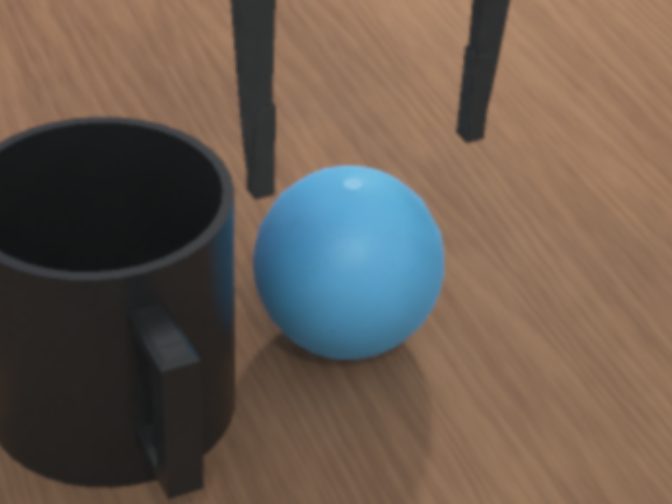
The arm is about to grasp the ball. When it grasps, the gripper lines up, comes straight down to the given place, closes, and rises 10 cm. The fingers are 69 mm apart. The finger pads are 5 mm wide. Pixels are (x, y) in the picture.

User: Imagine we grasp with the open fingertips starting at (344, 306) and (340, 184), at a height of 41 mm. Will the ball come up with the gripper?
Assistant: Yes.
